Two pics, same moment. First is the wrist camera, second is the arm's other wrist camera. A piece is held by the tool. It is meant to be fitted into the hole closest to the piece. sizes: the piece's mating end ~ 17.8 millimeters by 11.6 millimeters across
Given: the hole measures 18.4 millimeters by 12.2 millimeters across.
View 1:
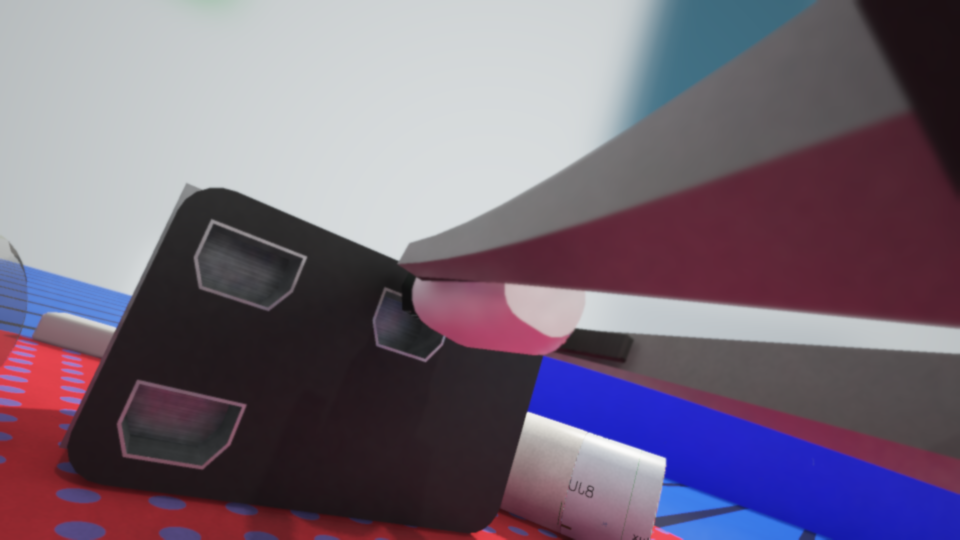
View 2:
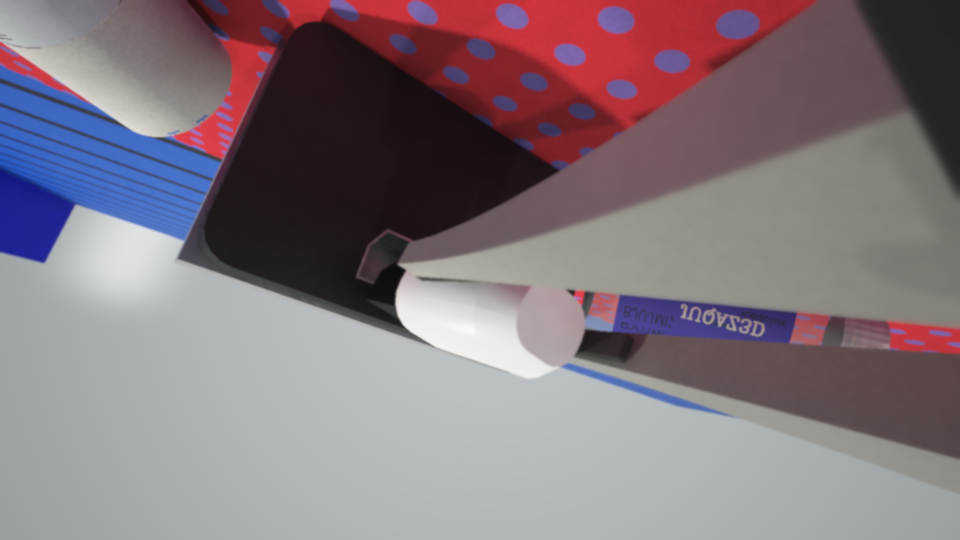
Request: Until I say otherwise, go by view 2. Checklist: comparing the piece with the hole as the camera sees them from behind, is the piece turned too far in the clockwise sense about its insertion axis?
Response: Yes
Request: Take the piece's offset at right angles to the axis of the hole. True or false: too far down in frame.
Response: True
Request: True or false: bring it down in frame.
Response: False
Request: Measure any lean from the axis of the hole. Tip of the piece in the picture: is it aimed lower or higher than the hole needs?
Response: higher
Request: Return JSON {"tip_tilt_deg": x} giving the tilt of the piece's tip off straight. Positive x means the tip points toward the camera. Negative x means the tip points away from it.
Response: {"tip_tilt_deg": 5}
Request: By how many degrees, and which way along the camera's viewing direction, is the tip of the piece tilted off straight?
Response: 5° toward the camera
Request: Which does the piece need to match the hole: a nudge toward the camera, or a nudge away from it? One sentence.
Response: It needs a nudge away from the camera.
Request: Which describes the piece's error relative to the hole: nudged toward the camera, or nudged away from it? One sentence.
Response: It's nudged toward the camera.
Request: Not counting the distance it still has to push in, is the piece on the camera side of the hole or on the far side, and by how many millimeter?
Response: On the camera side, 2.1 mm.
